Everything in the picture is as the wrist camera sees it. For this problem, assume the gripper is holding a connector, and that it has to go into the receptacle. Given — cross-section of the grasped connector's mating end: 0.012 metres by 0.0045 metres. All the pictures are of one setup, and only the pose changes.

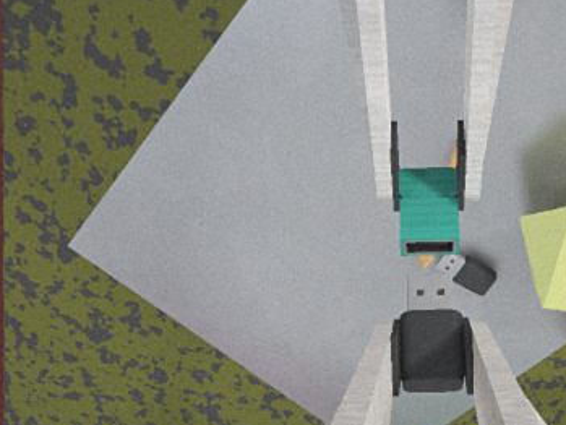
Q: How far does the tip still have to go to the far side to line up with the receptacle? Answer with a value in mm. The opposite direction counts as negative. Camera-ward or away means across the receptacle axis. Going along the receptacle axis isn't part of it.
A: -5.1
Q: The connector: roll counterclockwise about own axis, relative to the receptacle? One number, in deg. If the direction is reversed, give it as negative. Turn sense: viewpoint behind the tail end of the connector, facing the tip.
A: 1
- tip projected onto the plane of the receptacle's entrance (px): [429, 257]
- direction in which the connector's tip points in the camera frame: [-0.02, -0.89, 0.46]

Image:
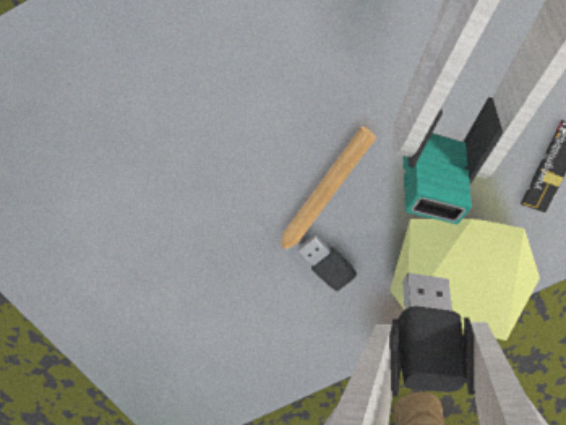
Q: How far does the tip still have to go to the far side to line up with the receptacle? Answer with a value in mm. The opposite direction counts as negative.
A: -10.9
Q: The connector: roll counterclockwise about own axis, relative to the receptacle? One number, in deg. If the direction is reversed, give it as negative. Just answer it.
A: 4
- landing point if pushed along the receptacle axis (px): [423, 234]
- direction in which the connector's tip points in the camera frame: [-0.08, -0.85, 0.52]

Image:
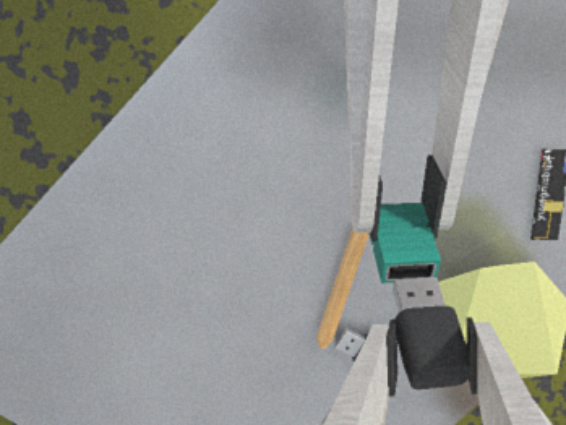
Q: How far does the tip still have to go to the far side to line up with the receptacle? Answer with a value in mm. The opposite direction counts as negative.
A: 0.0
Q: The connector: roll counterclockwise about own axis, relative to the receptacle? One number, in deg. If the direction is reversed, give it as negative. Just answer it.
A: 0
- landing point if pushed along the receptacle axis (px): [411, 271]
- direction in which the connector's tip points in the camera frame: [-0.23, -0.78, 0.59]

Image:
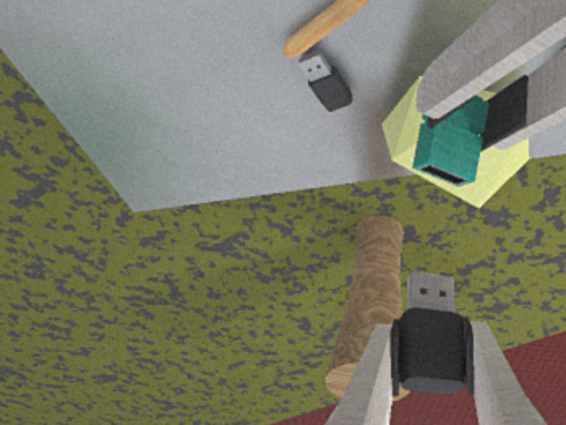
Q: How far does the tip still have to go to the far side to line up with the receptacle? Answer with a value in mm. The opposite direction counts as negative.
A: 0.5
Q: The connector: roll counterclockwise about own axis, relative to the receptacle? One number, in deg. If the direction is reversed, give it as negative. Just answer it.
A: 17
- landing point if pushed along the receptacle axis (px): [449, 175]
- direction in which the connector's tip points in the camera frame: [-0.02, -0.89, 0.46]

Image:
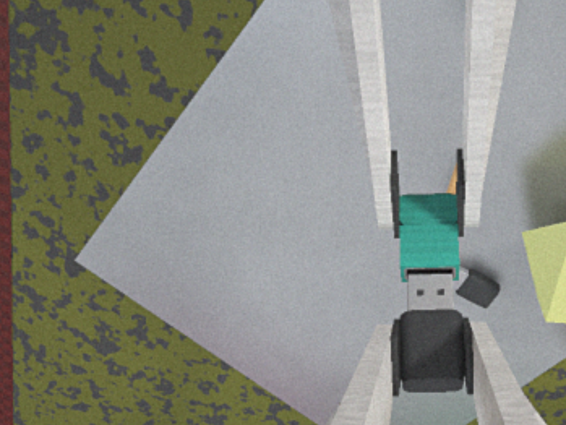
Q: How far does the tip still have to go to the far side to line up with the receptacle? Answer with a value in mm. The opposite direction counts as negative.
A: 0.0
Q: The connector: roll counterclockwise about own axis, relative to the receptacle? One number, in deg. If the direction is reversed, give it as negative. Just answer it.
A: 0
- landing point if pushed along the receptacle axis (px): [430, 273]
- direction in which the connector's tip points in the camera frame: [-0.02, -0.89, 0.46]

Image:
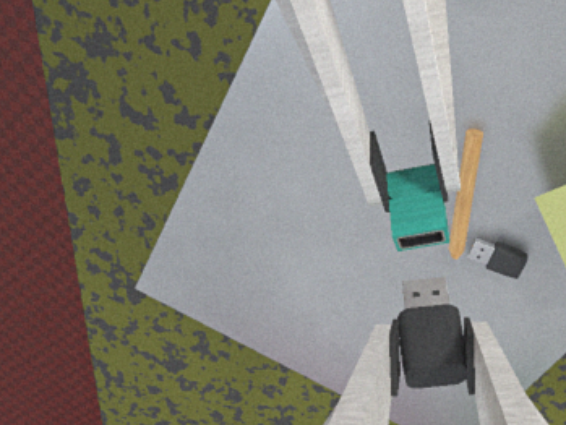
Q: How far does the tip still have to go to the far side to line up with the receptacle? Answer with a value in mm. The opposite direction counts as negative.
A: 4.1
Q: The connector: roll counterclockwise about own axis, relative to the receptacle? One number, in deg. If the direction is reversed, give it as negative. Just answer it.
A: -9
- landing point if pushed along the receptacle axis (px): [418, 231]
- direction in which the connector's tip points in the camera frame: [-0.10, -0.76, 0.64]

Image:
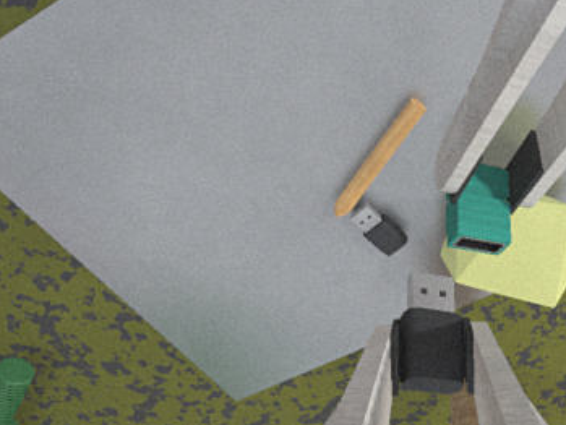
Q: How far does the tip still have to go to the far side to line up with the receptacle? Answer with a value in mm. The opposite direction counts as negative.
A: 0.9
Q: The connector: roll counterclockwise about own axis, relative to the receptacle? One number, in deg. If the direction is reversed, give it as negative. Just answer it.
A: 1
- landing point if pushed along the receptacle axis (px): [429, 244]
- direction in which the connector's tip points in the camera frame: [-0.02, -0.89, 0.46]

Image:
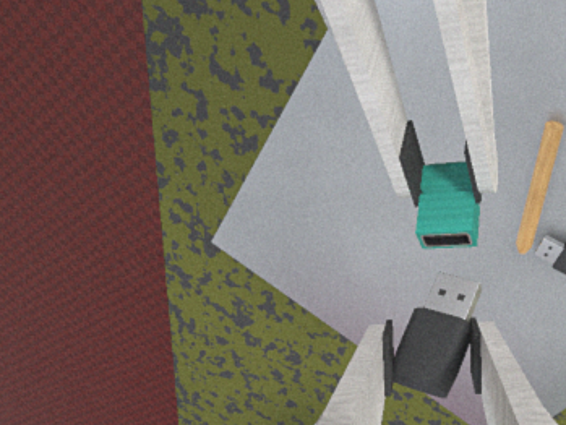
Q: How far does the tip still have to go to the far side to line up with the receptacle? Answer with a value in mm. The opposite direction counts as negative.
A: 2.0
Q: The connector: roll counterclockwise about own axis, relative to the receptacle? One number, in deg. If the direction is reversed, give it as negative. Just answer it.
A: -2
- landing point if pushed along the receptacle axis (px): [464, 237]
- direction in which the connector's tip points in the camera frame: [0.36, -0.87, 0.34]
